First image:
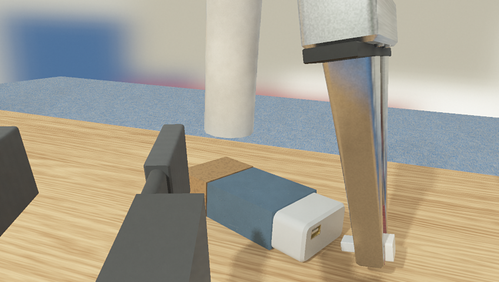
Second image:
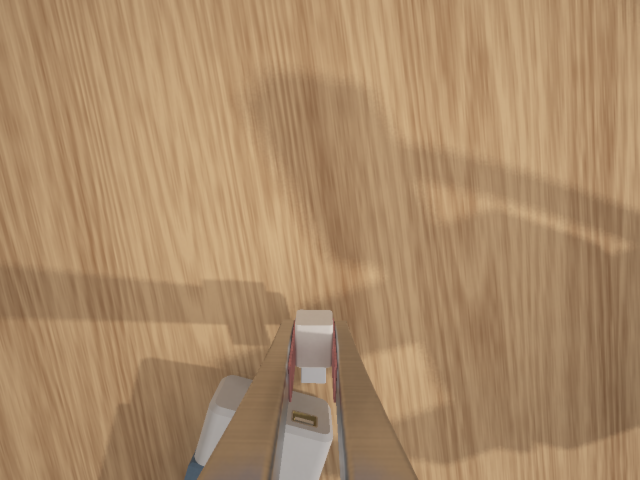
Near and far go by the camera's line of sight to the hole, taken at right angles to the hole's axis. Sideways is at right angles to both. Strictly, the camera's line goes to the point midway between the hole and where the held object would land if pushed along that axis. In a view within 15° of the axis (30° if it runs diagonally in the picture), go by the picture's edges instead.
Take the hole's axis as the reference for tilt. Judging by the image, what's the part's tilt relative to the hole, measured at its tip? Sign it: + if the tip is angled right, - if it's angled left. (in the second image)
14°
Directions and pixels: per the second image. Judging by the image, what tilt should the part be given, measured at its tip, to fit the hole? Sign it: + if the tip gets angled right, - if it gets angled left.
-14°
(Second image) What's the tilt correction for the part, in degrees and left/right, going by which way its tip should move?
14° left
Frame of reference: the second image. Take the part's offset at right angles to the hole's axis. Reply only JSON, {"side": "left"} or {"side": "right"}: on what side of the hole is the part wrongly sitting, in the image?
{"side": "left"}
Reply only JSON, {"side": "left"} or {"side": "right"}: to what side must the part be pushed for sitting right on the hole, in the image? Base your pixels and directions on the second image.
{"side": "right"}
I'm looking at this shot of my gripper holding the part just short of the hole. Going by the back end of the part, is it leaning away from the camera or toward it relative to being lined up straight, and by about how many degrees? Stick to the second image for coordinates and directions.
Toward the camera, 15°
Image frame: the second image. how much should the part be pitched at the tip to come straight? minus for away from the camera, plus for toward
+15°
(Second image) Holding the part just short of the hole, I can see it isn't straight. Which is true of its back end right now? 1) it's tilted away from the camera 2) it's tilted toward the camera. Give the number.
2
